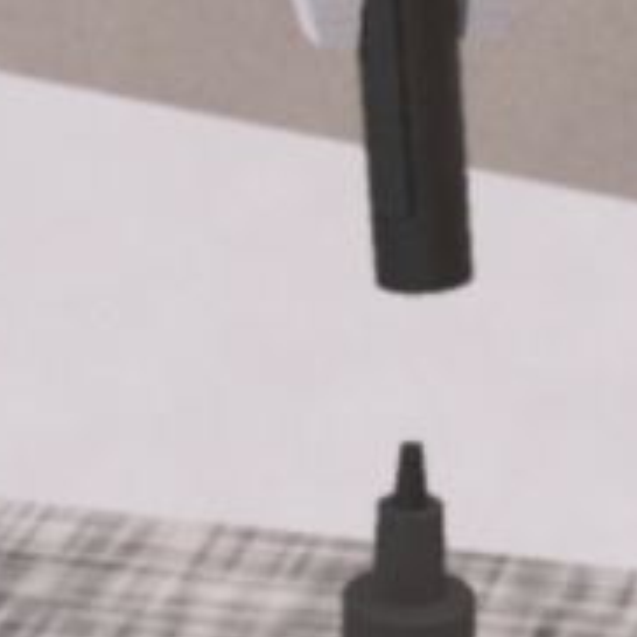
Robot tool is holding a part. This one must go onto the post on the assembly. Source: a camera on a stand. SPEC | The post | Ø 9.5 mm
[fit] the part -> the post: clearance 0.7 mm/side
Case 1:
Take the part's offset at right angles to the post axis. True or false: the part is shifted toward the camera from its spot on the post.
False

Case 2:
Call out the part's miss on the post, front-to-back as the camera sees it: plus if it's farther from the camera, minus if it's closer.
+27 mm

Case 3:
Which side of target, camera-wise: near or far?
Far.

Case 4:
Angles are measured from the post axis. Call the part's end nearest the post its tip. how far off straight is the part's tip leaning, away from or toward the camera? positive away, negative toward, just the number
-4°

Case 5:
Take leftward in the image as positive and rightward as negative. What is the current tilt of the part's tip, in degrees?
-5°

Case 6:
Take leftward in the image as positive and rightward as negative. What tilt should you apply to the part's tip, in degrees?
5°

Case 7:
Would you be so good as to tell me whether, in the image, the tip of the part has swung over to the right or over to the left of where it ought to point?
It has swung 5° over to the right.

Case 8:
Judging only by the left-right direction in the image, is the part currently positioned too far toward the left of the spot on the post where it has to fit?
No

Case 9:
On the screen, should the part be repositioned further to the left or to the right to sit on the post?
It should be repositioned further to the left.
